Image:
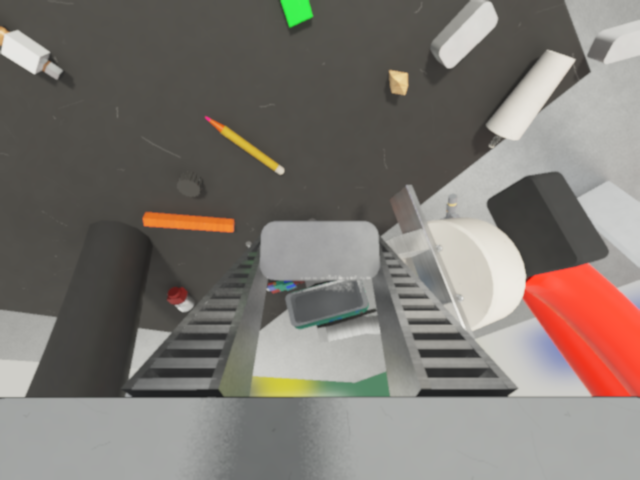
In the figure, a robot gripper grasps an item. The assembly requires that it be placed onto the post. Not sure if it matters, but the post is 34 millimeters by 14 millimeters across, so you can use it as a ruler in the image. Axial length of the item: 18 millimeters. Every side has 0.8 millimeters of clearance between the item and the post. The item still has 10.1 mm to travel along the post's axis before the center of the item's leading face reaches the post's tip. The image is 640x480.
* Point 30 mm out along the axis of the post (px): (323, 296)
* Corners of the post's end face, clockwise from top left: (284, 294), (360, 274), (369, 306), (291, 327)
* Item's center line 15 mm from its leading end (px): (319, 251)
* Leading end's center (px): (319, 256)
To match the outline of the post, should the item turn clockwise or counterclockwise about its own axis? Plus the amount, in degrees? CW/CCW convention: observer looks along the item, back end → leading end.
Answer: Counterclockwise, 15°
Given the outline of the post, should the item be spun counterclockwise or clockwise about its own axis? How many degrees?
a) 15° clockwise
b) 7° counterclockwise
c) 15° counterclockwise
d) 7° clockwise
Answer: c
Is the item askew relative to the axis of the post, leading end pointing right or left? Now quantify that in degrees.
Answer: Left, 3°
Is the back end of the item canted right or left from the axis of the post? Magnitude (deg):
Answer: Right, 3°
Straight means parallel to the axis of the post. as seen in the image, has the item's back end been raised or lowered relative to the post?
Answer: it's been lowered.
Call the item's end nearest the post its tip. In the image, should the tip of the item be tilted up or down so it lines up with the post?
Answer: down
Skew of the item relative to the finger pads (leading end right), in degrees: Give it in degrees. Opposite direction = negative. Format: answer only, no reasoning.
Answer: 0
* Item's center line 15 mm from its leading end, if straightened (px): (317, 246)
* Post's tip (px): (326, 300)
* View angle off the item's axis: 6°
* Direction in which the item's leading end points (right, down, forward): [0.00, 0.18, 0.98]
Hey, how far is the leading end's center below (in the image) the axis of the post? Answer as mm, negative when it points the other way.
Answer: -17.3
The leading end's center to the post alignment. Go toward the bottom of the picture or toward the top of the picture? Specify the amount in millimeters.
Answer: Down, 17.3 mm
